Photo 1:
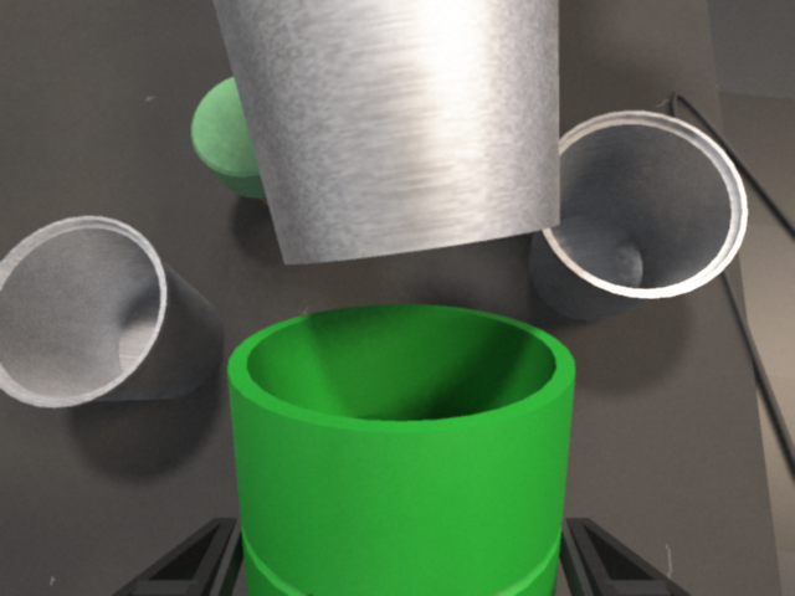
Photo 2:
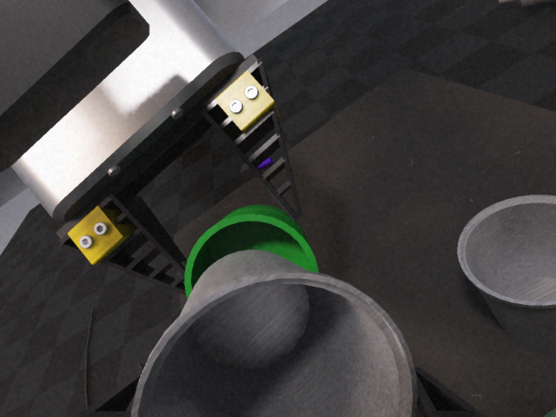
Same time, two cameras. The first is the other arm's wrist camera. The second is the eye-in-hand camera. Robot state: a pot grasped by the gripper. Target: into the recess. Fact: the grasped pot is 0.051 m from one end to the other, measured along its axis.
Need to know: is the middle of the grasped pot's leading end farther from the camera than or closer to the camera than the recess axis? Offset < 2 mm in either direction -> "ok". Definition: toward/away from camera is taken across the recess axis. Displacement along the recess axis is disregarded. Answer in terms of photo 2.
Farther

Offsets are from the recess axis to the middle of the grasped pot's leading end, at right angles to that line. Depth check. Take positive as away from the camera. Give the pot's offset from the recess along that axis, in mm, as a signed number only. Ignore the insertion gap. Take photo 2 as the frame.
+5

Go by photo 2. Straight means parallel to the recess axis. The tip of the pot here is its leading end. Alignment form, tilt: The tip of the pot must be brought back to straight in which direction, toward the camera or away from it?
The tip must be brought back 3° toward the camera.

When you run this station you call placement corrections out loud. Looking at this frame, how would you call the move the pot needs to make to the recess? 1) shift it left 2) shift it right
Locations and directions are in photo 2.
1

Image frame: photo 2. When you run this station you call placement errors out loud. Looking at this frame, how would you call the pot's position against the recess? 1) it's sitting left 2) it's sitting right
2

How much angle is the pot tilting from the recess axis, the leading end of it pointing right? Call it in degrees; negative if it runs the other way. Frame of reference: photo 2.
-10

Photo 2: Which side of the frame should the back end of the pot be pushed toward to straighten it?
Left
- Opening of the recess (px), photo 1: (401, 349)
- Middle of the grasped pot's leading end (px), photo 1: (420, 242)
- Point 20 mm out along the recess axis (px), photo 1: (401, 204)
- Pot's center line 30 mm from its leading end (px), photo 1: (389, 18)
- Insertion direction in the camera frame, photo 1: [0.00, 0.97, 0.25]
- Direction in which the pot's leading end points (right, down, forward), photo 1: [0.14, 0.98, 0.13]
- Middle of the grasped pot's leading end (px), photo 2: (251, 310)
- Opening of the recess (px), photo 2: (251, 281)
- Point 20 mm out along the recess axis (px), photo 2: (246, 300)
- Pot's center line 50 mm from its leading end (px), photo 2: (283, 411)
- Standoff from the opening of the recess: 0.014 m
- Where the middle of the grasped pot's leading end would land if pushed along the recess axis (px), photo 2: (254, 295)
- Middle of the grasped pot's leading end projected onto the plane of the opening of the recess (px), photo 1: (419, 338)
